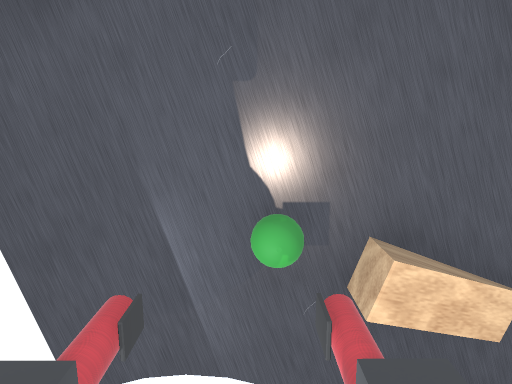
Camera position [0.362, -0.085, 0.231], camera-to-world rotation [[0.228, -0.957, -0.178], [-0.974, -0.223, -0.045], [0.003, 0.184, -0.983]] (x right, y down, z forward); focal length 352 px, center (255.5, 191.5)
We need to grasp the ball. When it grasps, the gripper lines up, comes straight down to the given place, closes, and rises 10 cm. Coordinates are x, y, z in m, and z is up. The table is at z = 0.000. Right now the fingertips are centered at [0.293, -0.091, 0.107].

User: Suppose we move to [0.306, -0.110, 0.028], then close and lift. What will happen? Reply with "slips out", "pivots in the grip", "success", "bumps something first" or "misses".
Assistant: slips out

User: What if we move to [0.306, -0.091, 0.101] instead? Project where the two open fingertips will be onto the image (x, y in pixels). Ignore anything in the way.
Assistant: [153, 273] and [321, 273]

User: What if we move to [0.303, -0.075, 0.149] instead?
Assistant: [38, 344] and [294, 343]

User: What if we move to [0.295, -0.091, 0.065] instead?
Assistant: [170, 263] and [303, 262]
